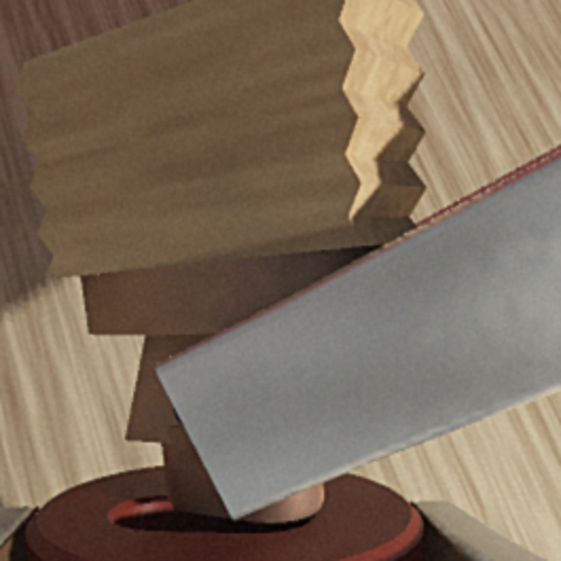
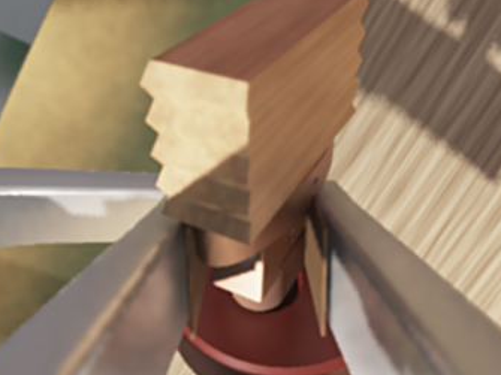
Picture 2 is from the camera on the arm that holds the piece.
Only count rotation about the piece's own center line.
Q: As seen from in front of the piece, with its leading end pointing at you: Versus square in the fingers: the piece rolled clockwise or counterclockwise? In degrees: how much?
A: Counterclockwise, 29 degrees
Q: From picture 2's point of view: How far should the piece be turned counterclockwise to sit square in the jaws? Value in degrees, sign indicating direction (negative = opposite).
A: 29
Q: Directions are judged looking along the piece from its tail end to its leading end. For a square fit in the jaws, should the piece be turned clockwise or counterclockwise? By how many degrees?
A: Counterclockwise, 29 degrees
